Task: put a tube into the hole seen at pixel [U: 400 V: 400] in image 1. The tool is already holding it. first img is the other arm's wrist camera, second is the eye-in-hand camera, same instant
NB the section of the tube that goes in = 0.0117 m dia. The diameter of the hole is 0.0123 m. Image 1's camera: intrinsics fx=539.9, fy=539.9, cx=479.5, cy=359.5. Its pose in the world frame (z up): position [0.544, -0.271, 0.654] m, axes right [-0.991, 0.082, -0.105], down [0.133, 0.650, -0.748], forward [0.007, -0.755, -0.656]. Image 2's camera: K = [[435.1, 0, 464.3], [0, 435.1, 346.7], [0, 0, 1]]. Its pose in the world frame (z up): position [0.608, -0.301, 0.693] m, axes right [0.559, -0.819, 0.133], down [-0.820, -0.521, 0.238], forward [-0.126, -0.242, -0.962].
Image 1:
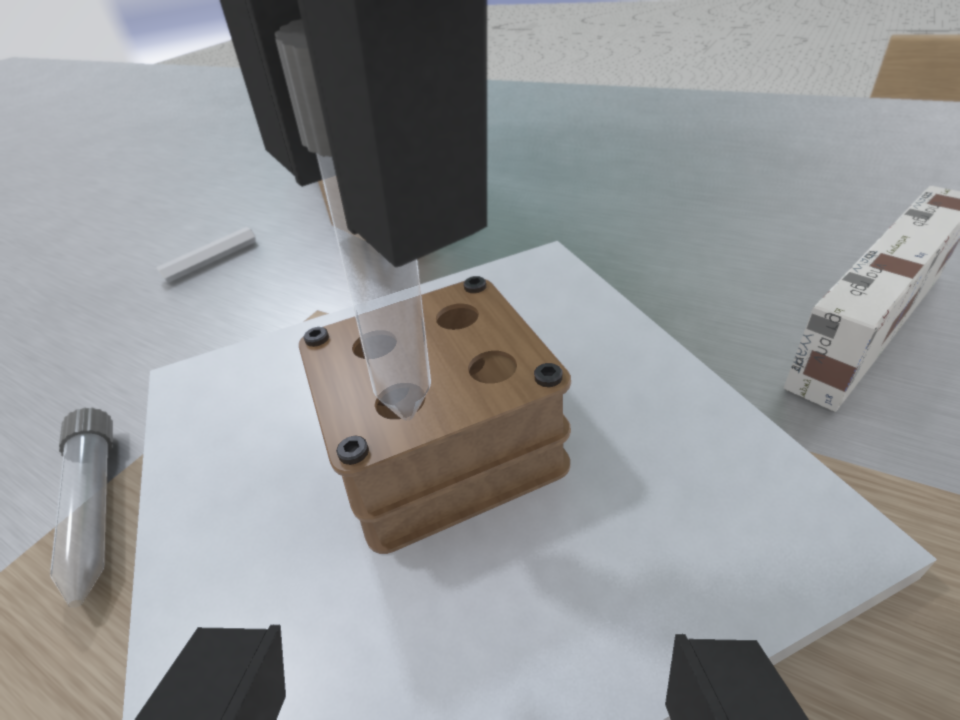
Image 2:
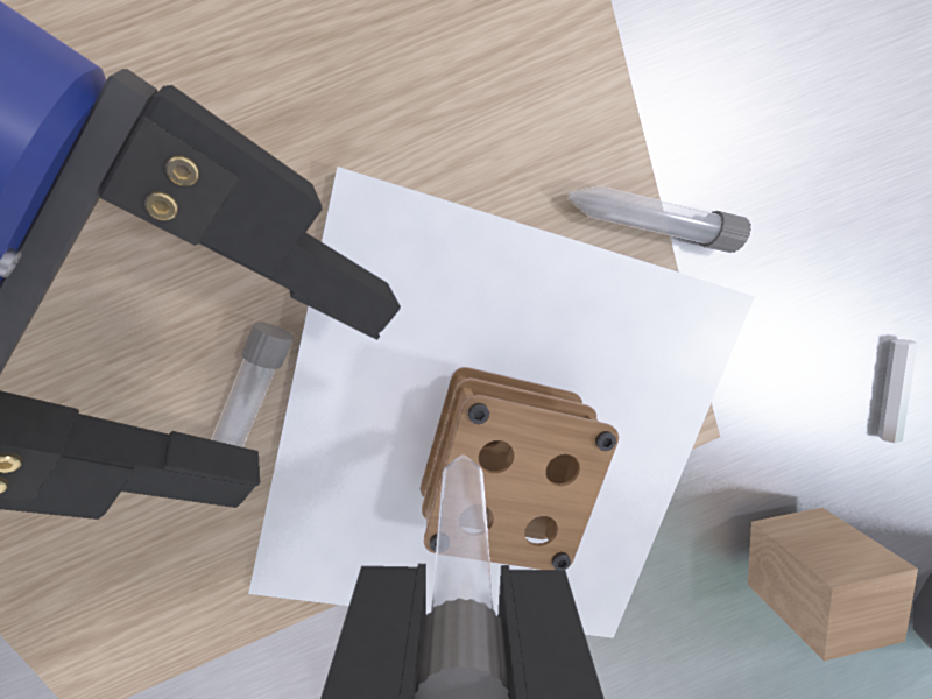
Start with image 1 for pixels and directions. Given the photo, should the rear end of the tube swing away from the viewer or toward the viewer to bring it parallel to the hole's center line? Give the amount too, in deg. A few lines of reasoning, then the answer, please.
Tip at [407, 415]
30 mm back along its center line: [388, 308]
If it were straight, that would be at [374, 299]
The difference has a component of 11.0 px toward the viewer
At about 3.17 px/mm, that's 11.0 / 3.17 = 3.5 mm
Its rear end leans asin(3.5 / 30) = 7° that way, so its tip points away from the viewer
So: 7° away
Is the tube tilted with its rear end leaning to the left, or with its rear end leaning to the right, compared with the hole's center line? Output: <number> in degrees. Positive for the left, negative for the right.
-4
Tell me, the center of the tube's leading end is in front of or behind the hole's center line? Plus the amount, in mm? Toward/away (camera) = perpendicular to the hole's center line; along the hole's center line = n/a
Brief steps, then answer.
Image 1: tip at [407, 415], hole at [400, 400]
Image 2: tip at [462, 459], hole at [496, 457]
Let g be the gap along the axis, d the offset away from image 1's camera, and s the offset to the right in image 1
s ≈ 0.7 mm
In image 1 it looks -3.4 mm out along the axis: 0.73 g + 0.69 d = -3.4
In image 2 it looks -9.8 mm across the axis (right is positive): 0.73 d - 0.69 s = -9.8
Solving: g = 7.4 mm, d = -12.8 mm
So: 12.8 mm in front
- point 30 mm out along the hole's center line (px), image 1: [370, 297]
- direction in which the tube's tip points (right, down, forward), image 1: [0.01, 0.69, 0.73]
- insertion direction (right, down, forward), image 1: [0.10, 0.75, 0.66]
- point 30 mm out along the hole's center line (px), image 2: [519, 511]
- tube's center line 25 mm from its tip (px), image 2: [462, 508]
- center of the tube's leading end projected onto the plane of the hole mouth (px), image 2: [460, 448]
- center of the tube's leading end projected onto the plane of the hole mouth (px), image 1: [413, 437]
